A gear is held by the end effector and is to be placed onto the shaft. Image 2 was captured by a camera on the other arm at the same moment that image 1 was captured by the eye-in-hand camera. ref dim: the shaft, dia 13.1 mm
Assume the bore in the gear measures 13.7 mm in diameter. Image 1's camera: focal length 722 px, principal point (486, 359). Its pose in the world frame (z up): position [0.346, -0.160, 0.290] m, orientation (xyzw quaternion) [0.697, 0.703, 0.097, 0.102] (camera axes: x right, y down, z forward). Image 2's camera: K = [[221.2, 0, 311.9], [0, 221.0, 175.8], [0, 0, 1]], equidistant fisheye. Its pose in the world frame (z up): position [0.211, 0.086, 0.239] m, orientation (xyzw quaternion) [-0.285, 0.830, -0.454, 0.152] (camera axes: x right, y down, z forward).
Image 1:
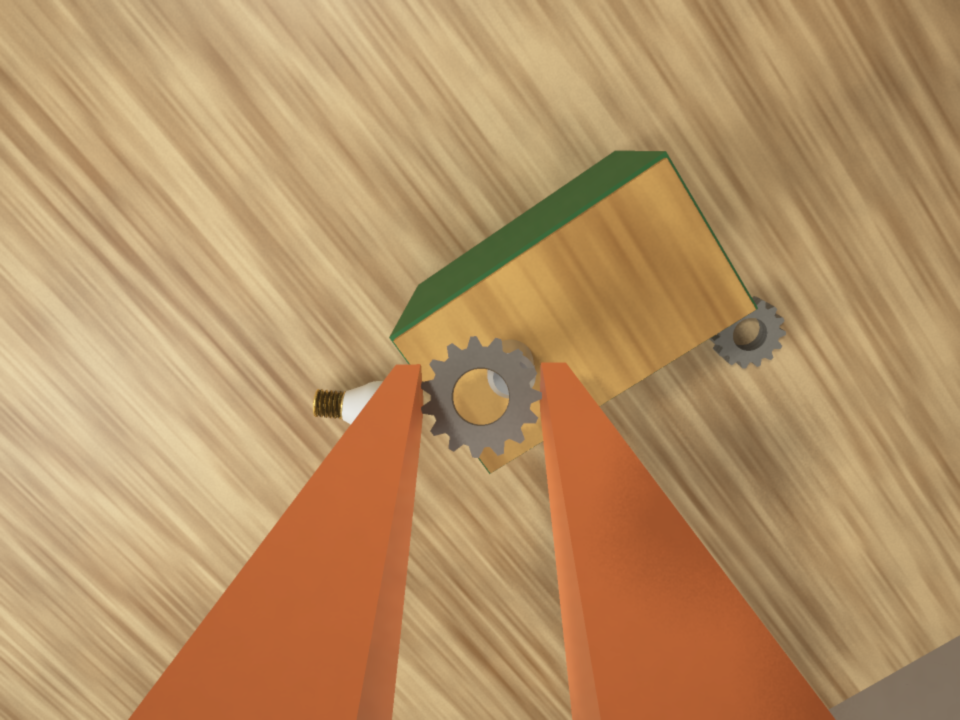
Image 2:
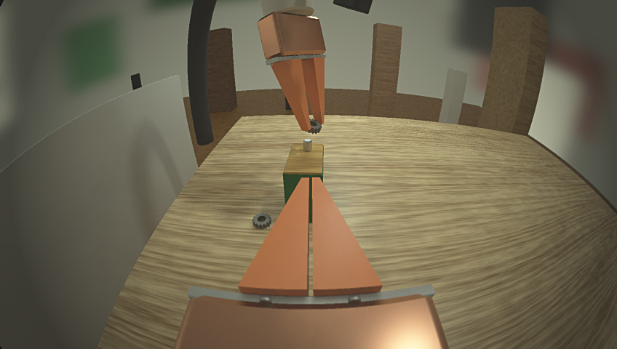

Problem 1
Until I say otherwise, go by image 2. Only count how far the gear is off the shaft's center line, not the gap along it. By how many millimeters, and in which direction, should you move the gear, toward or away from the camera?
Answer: 6.1 mm toward the camera
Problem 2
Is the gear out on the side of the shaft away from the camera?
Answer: Yes
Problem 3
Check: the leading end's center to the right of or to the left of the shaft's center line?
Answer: right
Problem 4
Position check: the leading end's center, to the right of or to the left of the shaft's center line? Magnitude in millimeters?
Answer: right, 5.1 mm
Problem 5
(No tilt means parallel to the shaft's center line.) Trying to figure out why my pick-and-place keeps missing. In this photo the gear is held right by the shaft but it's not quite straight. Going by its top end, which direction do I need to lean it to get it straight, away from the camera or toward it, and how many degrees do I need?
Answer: Away from the camera, 12°
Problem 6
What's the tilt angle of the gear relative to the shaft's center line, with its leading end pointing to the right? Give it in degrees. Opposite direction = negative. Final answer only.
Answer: -15
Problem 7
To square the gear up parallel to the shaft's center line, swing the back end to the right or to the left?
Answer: left
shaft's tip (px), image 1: (511, 377)
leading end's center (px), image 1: (481, 396)
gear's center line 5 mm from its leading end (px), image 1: (480, 396)
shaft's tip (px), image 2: (307, 140)
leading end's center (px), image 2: (311, 128)
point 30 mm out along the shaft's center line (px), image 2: (307, 121)
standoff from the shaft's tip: 16.5 mm
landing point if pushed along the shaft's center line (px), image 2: (311, 138)
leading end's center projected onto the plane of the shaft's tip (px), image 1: (482, 376)
